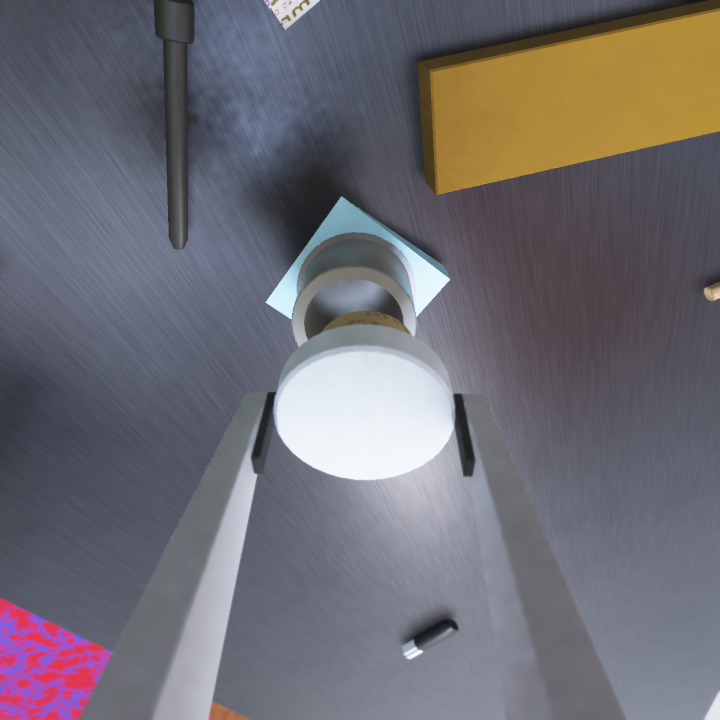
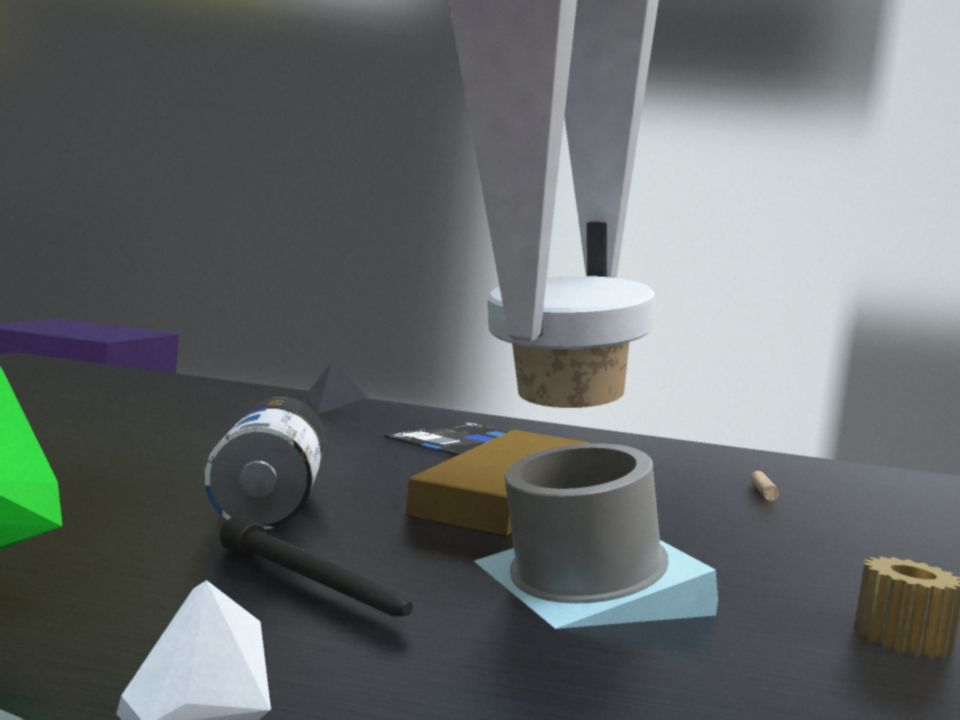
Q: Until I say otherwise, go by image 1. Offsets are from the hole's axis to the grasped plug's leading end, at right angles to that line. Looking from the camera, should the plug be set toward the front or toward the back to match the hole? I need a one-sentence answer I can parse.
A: It should be set toward the back.
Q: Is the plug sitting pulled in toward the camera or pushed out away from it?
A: Pulled in toward the camera, 1.4 mm.
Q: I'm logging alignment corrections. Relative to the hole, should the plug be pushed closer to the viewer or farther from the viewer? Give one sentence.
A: It should be pushed farther from the viewer.
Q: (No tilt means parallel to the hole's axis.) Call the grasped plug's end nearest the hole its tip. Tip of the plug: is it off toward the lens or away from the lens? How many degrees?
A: Toward the lens, 6°
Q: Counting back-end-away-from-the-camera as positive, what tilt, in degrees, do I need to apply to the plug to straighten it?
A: -6 degrees
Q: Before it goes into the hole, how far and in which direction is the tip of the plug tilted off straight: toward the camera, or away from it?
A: 6° toward the camera
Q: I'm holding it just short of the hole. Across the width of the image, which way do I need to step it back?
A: To the left.
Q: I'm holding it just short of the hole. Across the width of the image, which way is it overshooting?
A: To the right.
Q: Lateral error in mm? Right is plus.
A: 4.2 mm
